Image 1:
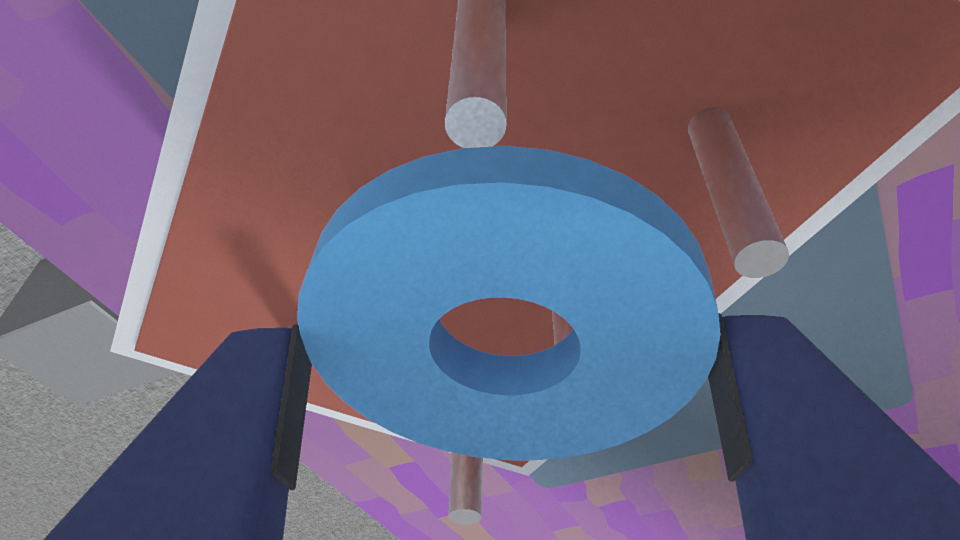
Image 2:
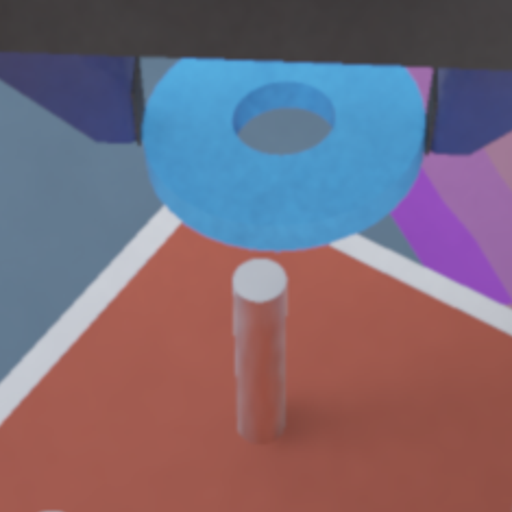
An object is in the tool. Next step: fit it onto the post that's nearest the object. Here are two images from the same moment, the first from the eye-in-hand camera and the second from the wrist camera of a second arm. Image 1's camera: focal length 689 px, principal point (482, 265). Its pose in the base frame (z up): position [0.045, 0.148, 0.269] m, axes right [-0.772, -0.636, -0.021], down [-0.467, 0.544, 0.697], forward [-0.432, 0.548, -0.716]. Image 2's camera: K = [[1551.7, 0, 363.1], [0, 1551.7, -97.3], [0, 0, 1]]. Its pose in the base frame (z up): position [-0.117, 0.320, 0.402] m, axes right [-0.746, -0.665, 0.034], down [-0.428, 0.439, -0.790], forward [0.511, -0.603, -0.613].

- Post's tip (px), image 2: (259, 279)
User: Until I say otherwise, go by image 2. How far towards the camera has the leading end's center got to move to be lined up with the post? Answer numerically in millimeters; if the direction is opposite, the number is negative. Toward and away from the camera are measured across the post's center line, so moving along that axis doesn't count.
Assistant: -1.8
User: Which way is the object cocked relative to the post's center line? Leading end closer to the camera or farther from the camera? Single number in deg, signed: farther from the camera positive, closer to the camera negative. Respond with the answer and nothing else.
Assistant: -1
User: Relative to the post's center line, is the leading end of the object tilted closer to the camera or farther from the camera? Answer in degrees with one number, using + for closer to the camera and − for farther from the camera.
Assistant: 1
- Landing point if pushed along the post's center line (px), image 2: (285, 287)
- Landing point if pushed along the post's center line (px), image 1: (505, 132)
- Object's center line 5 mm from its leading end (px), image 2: (284, 121)
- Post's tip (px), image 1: (475, 124)
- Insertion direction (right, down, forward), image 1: [0.02, -0.70, 0.72]
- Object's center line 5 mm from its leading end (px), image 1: (504, 343)
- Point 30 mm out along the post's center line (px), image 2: (258, 164)
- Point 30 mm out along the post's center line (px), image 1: (468, 259)
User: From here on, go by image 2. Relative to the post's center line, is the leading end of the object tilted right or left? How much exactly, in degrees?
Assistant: 3° right
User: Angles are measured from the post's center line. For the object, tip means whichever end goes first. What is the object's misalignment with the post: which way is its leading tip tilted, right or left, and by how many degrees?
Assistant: Right, 3 degrees
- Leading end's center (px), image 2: (285, 143)
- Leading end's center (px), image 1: (506, 310)
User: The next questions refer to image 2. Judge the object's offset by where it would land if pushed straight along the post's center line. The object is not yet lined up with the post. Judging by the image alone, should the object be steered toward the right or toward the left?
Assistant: Toward the left
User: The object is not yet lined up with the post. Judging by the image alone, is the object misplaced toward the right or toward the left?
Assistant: Toward the right
